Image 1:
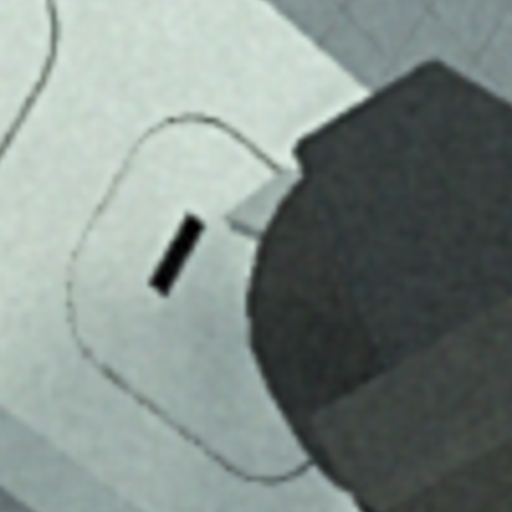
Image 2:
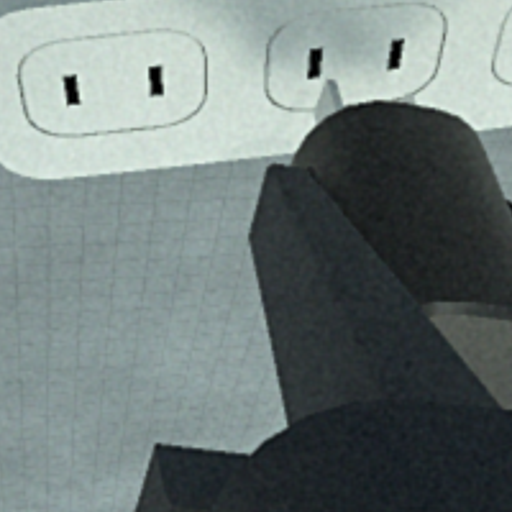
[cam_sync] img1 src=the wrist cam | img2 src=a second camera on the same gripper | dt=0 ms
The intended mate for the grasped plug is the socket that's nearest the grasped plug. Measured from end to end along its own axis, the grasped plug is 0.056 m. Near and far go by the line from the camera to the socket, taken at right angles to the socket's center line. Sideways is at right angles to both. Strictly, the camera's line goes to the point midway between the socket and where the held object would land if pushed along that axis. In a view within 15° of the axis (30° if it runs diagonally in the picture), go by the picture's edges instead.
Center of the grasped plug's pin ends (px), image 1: (295, 263)
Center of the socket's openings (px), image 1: (234, 300)
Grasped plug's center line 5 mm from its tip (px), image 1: (328, 276)
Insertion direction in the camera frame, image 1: [-0.38, 0.13, 0.92]
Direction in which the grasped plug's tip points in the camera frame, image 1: [-0.27, -0.11, 0.96]
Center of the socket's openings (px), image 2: (355, 59)
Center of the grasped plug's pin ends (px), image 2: (363, 102)
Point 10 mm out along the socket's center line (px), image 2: (370, 109)
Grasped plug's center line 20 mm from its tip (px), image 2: (389, 187)
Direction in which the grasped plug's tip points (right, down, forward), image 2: [0.04, -0.56, 0.83]
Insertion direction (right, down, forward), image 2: [-0.04, -0.75, 0.67]
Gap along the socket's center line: 6.0 mm
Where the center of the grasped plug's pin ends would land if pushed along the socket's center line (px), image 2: (354, 72)
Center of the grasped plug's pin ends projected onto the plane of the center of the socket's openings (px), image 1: (251, 267)
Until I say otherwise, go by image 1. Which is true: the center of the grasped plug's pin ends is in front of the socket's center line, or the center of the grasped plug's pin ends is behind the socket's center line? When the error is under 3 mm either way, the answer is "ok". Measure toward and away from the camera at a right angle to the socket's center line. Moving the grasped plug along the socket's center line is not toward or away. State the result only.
ok
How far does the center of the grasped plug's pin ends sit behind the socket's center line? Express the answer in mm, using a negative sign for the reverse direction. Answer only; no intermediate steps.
1.8
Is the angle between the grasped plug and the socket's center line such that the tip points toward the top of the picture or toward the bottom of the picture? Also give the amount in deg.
Up, 14°
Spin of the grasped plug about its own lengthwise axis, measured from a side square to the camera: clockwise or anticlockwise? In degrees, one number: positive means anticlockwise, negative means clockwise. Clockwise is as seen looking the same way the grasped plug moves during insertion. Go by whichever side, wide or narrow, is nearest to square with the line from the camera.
-34
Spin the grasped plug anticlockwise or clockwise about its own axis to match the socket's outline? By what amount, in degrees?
Anticlockwise, 17°
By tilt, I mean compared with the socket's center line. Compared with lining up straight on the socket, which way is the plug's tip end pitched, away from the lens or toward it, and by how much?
Away from the lens, 7°
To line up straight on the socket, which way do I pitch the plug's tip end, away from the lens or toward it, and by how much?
Toward the lens, 7°
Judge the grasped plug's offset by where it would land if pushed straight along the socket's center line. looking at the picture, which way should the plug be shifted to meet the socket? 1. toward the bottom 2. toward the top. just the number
1
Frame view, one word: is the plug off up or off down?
up
